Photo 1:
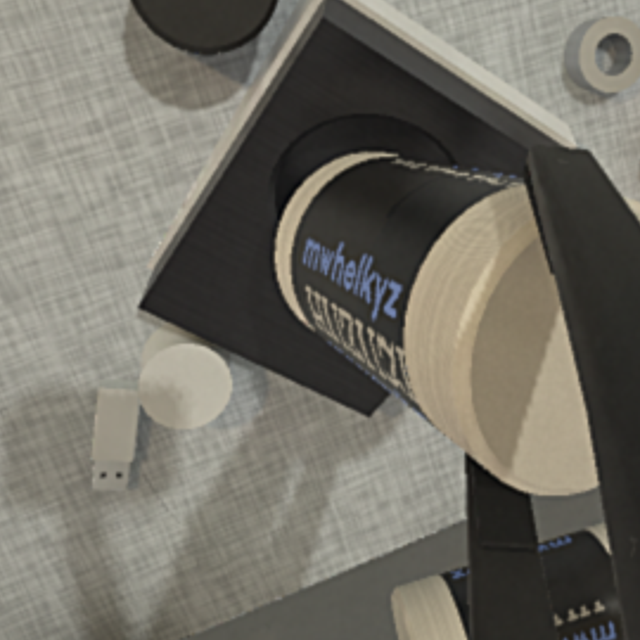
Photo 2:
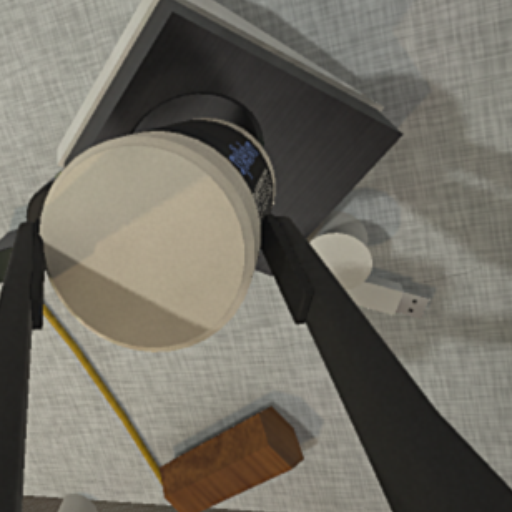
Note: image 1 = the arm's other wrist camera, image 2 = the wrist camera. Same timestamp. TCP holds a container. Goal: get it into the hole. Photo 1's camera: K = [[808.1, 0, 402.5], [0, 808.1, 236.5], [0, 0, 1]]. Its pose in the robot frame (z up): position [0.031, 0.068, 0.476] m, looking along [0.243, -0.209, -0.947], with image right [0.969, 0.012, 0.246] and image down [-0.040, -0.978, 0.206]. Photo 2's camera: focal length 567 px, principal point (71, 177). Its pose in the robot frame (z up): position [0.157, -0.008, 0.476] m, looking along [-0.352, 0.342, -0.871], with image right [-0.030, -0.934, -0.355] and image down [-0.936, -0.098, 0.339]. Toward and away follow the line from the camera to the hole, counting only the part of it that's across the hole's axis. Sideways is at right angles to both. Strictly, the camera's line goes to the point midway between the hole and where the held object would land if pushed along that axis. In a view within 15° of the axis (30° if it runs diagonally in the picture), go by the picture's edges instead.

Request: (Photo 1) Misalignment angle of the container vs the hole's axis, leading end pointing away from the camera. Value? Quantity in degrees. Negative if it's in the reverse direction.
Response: 23

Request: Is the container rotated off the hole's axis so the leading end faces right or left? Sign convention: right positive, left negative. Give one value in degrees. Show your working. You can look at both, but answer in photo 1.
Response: Leading end at (365, 247)
50 mm back along its center line: (456, 289)
If it were straight, that would be at (360, 373)
The difference has a component of 91.4 px right
At about 4.54 px/mm, that's 91.4 / 4.54 = 20.1 mm
Its rear end leans asin(20.1 / 50) = 24° that way, so its leading end points left
Answer: -24
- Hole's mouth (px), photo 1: (367, 205)
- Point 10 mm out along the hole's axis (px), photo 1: (366, 223)
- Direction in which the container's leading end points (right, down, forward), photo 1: [-0.44, -0.17, 0.88]
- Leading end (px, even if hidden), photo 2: (204, 185)
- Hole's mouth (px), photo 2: (193, 156)
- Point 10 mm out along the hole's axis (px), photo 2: (197, 168)
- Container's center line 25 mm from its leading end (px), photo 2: (192, 196)
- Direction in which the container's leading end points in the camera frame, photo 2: [0.38, -0.14, 0.91]
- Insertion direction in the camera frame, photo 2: [-0.01, -0.54, 0.84]
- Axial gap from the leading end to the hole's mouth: 22.5 mm
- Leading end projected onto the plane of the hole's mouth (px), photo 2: (193, 155)
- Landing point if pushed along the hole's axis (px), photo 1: (367, 206)
